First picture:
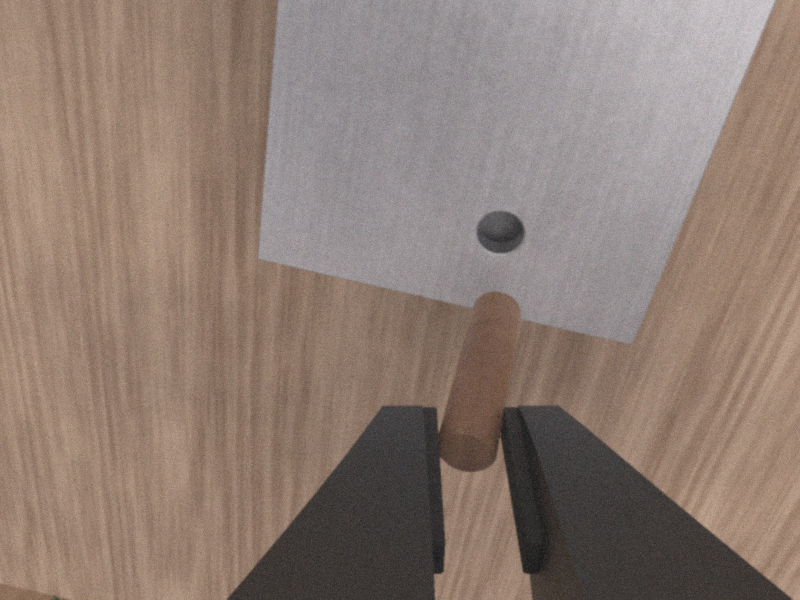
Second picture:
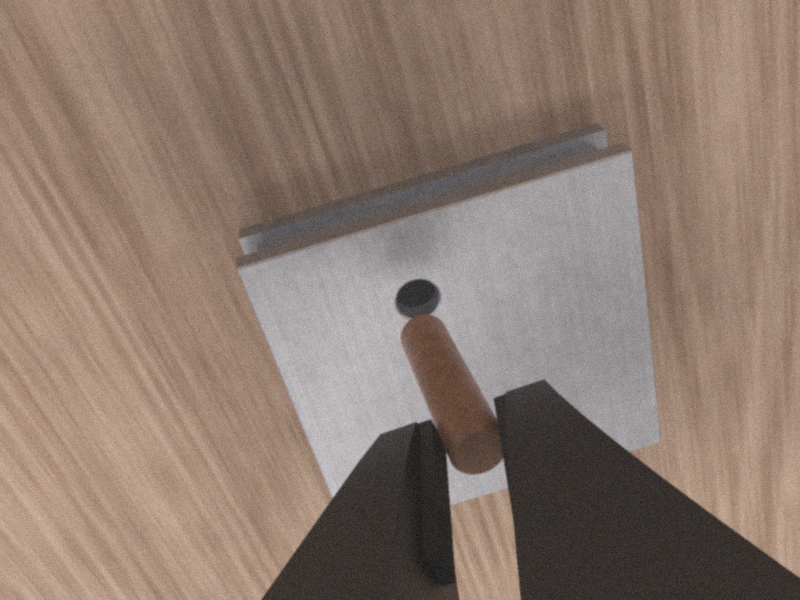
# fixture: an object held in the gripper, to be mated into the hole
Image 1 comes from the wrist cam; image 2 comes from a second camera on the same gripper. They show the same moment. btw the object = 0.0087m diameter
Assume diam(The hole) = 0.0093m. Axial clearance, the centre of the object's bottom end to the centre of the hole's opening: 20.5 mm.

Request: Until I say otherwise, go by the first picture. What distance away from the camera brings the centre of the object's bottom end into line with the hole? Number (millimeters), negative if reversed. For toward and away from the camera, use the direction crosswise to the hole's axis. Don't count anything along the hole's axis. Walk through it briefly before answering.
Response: The first picture: leading end at (497, 309), hole at (500, 233)
The second picture: leading end at (422, 334), hole at (418, 300)
Let g be the gap along the axis, d the offset away from the first picture's camera, and s the offset to the right in the first picture
s ≈ 0.8 mm
In the first picture it looks 13.6 mm out along the axis: 0.44 g + 0.9 d - 0.01 s = 13.6
In the second picture it looks 6.2 mm out along the axis: 0.51 g - 0.86 d + 0.09 s = 6.2
Solving: g = 20.6 mm, d = 5.1 mm
Answer: -5.1
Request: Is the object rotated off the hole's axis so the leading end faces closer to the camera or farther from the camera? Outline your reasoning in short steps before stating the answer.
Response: If it were straight, the object would be seen about 32° from end-on
It's seen about 35° from end-on
Its tail end leans 35 - 32 = 3° farther from the camera, so its leading end points closer to the camera
Answer: Closer
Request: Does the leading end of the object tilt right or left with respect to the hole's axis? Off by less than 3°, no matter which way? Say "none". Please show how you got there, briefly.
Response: Leading end at (497, 309)
30 mm back along its center line: (472, 422)
If it were straight, that would be at (487, 418)
The difference has a component of 14.9 px left
At about 6.88 px/mm, that's 14.9 / 6.88 = 2.2 mm
Its tail end leans asin(2.2 / 30) = 4° that way, so its leading end points right
Answer: Right
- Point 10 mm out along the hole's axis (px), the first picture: (497, 257)
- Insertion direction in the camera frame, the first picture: [0.15, -0.52, 0.84]
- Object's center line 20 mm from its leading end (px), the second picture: (450, 391)
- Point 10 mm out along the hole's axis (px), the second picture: (426, 324)
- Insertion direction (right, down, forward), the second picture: [-0.15, -0.48, 0.87]
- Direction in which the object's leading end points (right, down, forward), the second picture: [-0.19, -0.42, 0.89]
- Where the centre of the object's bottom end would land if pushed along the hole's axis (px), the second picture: (405, 282)
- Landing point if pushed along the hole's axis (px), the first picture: (502, 256)
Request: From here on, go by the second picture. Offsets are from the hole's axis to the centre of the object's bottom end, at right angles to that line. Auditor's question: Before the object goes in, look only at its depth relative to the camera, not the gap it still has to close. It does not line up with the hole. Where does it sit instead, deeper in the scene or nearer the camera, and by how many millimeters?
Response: Nearer the camera, 4.9 mm
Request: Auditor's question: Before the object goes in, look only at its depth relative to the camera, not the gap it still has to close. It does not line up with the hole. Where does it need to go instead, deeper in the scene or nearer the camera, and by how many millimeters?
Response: Deeper in the scene, 4.9 mm
